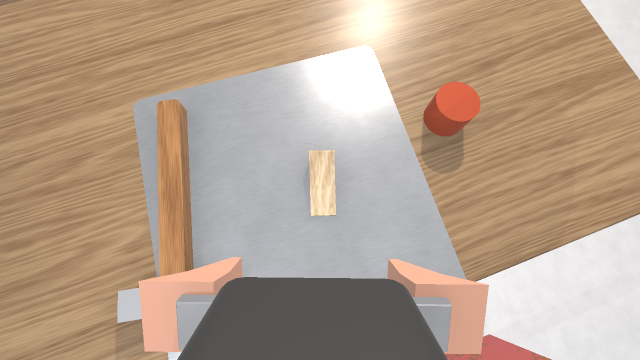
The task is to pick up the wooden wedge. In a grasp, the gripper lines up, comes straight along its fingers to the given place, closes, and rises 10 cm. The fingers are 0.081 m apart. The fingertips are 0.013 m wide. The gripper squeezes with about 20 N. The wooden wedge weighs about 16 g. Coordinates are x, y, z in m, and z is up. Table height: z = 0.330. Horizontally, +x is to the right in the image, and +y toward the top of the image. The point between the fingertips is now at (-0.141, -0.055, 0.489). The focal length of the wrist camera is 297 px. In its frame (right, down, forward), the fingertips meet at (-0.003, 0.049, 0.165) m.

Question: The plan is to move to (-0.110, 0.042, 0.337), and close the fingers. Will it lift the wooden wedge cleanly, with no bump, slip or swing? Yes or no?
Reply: Yes

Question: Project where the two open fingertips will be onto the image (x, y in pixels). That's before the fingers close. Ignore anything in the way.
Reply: (307, 177) and (378, 178)

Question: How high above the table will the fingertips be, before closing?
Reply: 0.007 m

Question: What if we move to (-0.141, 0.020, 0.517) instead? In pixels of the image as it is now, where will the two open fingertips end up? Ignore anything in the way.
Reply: (239, 120) and (391, 123)
